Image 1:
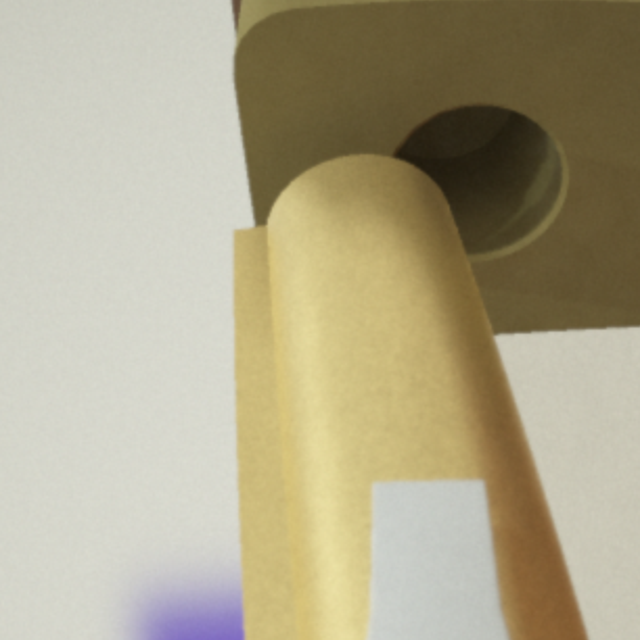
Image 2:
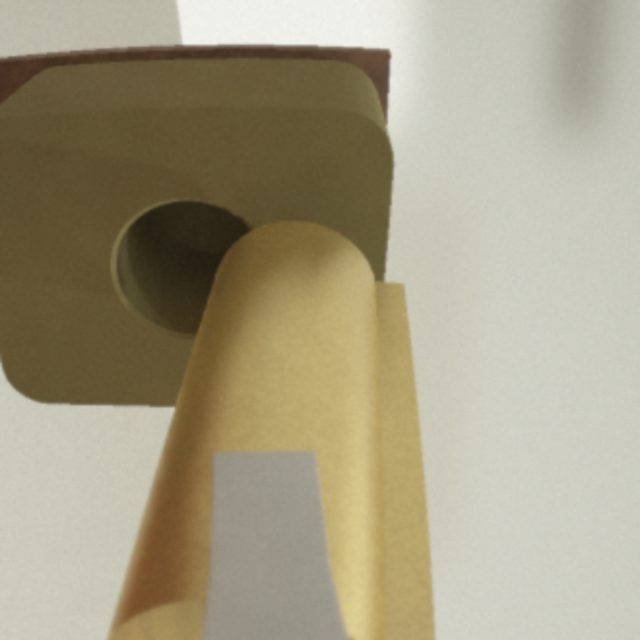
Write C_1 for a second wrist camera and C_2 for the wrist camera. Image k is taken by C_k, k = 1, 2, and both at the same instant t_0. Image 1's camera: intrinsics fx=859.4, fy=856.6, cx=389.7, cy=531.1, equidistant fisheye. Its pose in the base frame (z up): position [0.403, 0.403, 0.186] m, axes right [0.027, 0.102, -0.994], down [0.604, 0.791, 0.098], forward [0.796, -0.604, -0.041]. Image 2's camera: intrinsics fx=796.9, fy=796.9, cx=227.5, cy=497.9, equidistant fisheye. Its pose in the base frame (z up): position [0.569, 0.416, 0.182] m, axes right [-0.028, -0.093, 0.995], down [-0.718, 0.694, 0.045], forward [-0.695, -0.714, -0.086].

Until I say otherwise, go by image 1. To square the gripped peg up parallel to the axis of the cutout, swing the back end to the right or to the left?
left
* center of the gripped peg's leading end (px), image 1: [359, 234]
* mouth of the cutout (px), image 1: [477, 186]
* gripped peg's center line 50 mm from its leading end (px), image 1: [400, 439]
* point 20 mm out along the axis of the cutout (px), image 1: [498, 243]
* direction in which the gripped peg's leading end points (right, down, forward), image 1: [-0.14, -0.80, 0.58]
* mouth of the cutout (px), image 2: [190, 272]
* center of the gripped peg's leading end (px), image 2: [295, 295]
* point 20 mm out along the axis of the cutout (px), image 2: [176, 319]
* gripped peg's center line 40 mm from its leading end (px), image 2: [280, 409]
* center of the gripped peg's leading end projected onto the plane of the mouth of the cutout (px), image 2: [296, 268]
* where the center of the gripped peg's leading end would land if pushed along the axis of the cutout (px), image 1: [354, 201]
